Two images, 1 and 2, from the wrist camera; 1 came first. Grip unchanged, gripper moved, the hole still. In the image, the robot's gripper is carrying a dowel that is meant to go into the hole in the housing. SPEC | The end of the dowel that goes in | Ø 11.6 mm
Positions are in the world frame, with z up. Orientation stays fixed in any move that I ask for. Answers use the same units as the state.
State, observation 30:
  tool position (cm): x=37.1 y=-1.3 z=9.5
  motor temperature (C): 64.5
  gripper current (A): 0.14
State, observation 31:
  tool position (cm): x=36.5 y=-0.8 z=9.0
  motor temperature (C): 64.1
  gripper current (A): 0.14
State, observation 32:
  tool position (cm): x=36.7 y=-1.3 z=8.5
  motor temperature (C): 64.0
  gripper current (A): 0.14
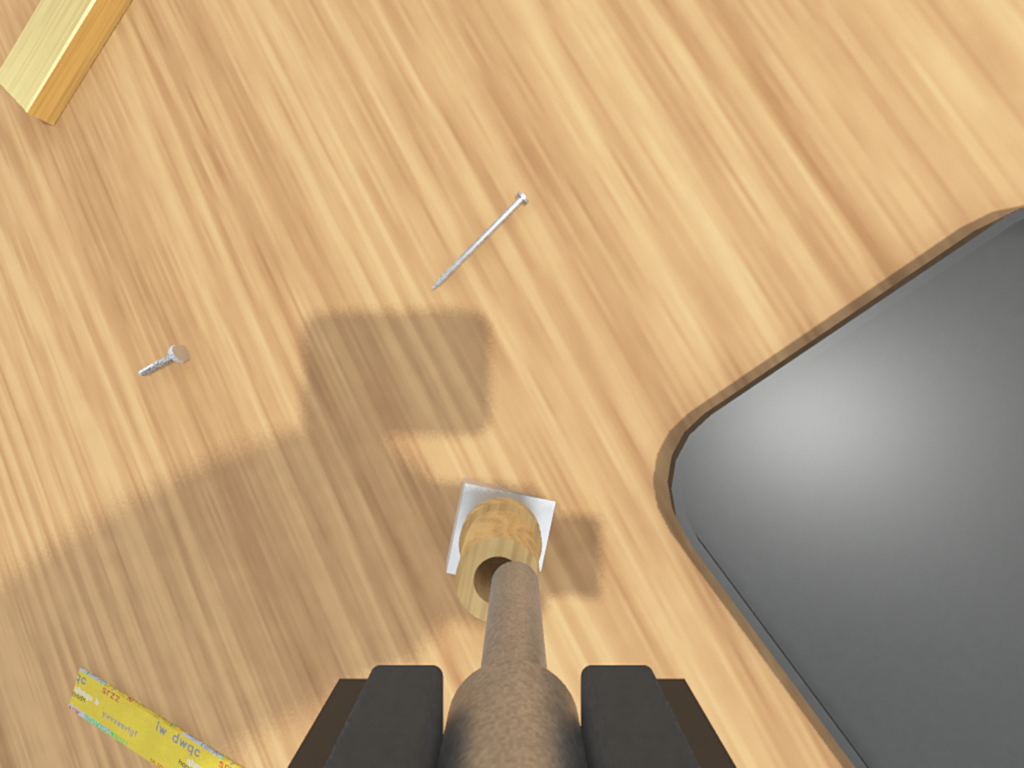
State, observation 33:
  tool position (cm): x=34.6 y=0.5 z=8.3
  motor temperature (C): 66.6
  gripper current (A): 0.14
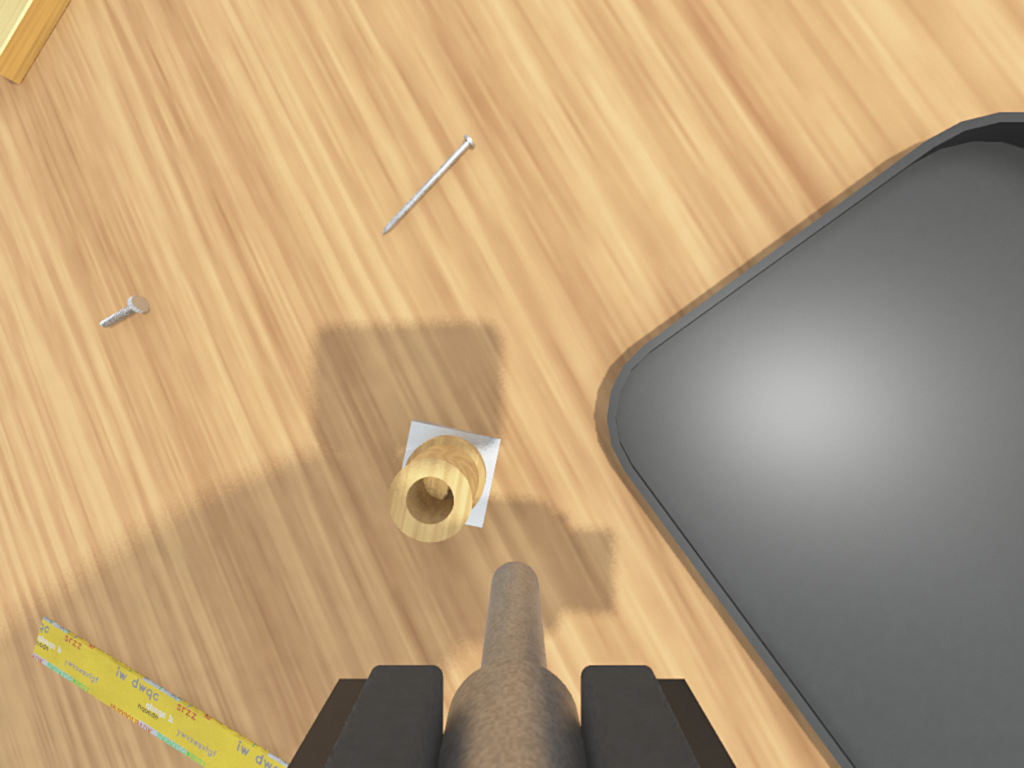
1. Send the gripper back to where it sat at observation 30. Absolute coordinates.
x=37.1 y=-1.3 z=9.5
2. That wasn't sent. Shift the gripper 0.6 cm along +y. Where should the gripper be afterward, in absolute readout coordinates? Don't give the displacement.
x=34.6 y=1.1 z=8.3
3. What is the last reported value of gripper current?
0.14 A
